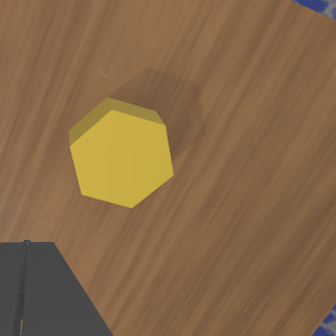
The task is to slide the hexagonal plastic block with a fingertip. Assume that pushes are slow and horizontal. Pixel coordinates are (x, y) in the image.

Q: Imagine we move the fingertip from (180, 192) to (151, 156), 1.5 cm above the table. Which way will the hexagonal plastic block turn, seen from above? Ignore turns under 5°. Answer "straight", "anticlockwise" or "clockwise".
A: anticlockwise

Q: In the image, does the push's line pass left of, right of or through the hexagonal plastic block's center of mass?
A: Right of it

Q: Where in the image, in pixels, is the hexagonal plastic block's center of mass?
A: (119, 152)

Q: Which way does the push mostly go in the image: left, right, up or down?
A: up
